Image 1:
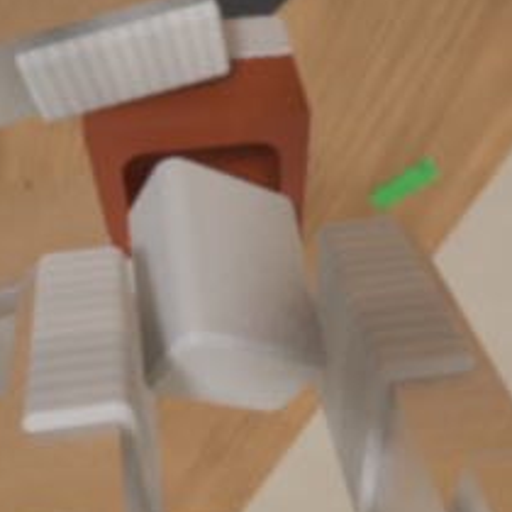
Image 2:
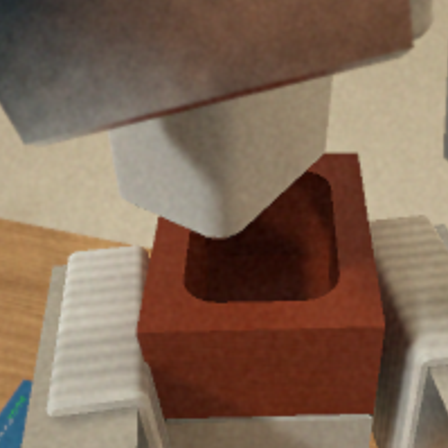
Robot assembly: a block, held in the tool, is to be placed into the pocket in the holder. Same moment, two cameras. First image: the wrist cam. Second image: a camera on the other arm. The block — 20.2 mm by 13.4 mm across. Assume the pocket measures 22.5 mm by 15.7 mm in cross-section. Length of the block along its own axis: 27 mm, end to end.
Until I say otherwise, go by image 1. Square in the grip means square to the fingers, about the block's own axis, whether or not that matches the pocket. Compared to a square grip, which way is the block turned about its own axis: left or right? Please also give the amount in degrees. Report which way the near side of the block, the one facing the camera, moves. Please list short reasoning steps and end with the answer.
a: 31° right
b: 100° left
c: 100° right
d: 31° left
Across its leading end, its midline runs from (148, 187) to (266, 226)
Square in the fingers, that would run from (143, 214) to (276, 201)
So it's rolled about 31° right
So: a
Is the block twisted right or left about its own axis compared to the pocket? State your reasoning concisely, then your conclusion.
Across its leading end, its midline runs from (148, 187) to (266, 226)
Matched to the pocket, that would run from (143, 214) to (276, 201)
So it's rolled about 31° right
So: Right
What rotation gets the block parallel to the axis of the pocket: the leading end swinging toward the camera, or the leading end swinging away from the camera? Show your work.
If it were straight, the block would be seen about 43° from end-on
It's seen about 47° from end-on
Its tail end leans 47 - 43 = 4° away from the camera, so its leading end points toward the camera
So: Away
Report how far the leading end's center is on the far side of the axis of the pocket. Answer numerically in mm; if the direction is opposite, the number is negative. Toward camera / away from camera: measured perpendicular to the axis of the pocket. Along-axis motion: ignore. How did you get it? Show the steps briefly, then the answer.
Image 1: leading end at (210, 207), pocket at (204, 193)
Image 2: leading end at (227, 175), pocket at (262, 229)
Let g be the gap along the axis, d the offset away from image 1's camera, and s the offset to the right in image 1
s ≈ 0.5 mm
In image 1 it looks 2.0 mm out along the axis: 0.66 g + 0.75 d = 2.0
In image 2 it looks -3.1 mm across the axis (right is positive): 1.0 d - 0.02 s = -3.1
Solving: g = 6.5 mm, d = -3.1 mm
So: -3.1
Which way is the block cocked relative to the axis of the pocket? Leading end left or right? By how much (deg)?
Right, 1°
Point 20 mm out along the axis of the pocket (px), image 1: (223, 298)
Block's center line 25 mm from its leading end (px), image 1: (236, 364)
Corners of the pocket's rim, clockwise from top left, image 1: (116, 155), (282, 139), (279, 225), (134, 241)
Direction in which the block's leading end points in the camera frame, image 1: [-0.16, -0.88, 0.44]
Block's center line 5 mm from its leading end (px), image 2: (226, 127)
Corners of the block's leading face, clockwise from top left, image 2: (123, 200), (231, 119), (321, 153), (223, 243)
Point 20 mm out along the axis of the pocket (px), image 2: (249, 31)
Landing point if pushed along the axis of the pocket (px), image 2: (233, 229)
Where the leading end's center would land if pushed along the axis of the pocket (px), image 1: (204, 175)
